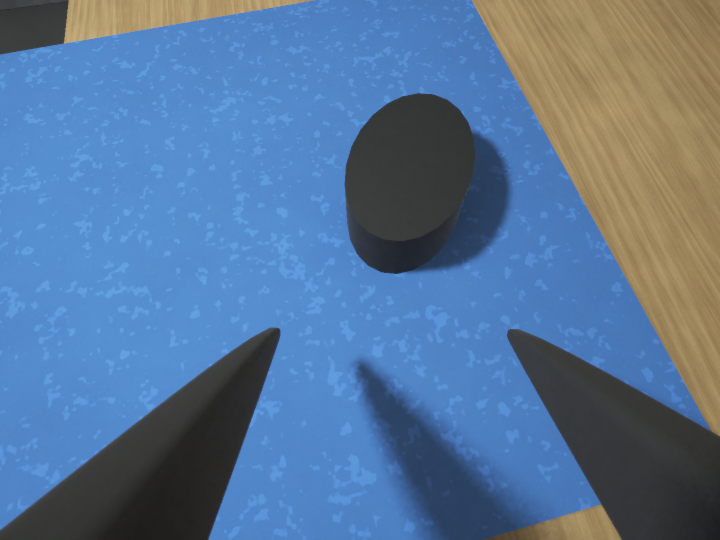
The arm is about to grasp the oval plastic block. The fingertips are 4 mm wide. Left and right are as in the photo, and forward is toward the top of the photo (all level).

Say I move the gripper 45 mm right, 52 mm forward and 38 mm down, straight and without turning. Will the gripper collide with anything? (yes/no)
yes

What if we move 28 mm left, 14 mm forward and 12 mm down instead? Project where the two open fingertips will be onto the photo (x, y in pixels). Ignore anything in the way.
(216, 308) and (421, 309)

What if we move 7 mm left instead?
(262, 332) and (488, 333)
